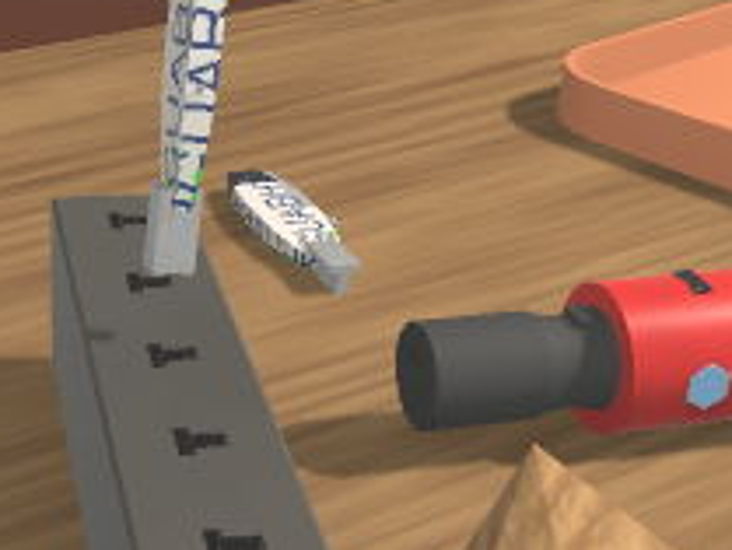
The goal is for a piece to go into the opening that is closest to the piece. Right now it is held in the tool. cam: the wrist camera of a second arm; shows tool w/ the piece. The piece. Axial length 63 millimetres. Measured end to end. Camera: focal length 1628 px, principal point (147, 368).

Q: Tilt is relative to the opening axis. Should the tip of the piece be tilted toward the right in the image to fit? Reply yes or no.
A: yes
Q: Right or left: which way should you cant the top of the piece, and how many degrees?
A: Left, 4 degrees
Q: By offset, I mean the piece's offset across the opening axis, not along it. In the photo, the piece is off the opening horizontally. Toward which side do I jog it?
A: The right side
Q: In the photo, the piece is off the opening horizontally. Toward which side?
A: The left side
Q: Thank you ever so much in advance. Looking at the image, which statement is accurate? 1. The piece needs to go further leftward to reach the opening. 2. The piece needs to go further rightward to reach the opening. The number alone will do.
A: 2
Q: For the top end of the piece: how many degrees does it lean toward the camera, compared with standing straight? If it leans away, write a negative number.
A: -15°
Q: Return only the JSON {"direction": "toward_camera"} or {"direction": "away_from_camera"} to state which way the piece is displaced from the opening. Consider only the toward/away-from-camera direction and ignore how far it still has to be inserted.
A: {"direction": "away_from_camera"}
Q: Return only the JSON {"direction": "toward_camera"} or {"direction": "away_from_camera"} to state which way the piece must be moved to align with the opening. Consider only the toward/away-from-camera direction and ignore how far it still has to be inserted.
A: {"direction": "toward_camera"}
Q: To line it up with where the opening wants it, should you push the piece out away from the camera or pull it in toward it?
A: Pull in
